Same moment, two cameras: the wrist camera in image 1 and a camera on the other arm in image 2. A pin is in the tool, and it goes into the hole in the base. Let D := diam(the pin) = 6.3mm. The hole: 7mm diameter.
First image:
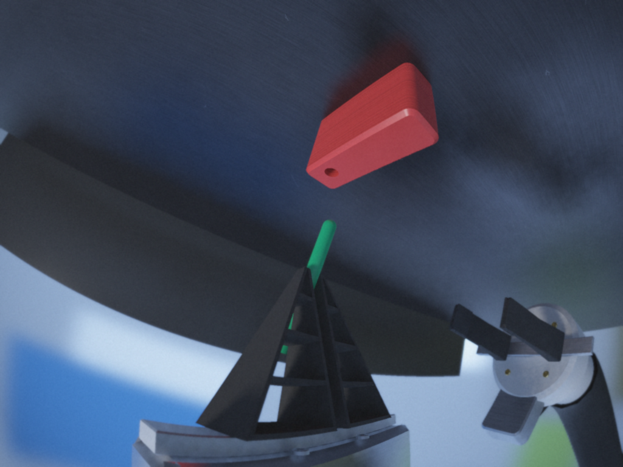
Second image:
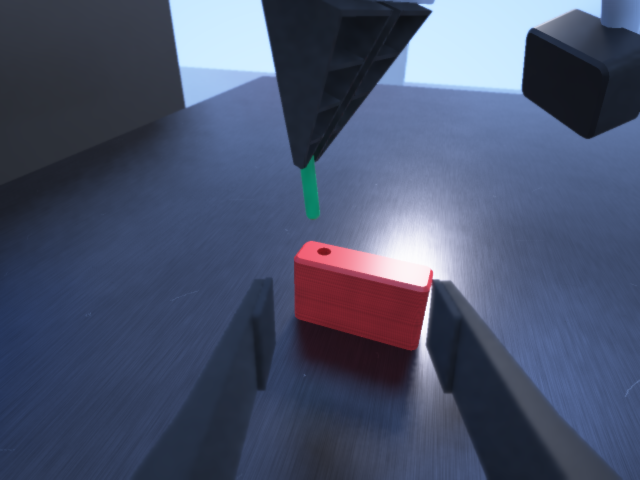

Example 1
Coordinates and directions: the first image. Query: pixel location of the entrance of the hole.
(331, 172)
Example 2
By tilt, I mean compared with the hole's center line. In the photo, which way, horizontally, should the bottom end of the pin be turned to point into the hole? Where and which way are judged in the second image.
Left
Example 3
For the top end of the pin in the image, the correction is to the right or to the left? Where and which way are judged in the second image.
right
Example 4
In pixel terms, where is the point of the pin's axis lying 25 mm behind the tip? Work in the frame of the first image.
(312, 271)
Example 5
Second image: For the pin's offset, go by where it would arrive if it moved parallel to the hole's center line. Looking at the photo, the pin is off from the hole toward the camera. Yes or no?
Yes
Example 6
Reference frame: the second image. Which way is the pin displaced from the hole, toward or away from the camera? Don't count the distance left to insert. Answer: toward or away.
toward
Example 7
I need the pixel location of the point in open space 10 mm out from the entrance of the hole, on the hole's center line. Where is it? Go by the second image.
(324, 234)
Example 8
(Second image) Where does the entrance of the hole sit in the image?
(324, 251)
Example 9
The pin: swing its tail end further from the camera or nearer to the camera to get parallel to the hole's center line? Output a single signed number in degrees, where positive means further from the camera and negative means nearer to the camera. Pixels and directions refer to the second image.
-5
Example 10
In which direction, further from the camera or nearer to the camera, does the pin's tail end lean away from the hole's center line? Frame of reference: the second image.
Further
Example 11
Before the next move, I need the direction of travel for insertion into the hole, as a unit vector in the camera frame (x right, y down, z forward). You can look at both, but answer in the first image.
[0.23, -0.89, 0.38]
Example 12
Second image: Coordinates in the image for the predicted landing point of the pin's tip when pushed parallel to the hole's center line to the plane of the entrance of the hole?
(313, 258)
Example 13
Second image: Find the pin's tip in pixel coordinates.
(313, 219)
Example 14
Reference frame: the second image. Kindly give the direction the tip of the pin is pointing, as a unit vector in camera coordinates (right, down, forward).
[0.10, 0.89, 0.44]
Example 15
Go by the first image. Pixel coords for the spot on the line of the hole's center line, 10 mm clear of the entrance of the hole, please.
(327, 189)
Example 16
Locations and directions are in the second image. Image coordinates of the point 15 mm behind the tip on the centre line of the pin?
(309, 187)
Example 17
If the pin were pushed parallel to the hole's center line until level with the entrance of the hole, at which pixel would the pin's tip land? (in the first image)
(340, 182)
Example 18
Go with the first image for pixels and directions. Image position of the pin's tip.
(331, 220)
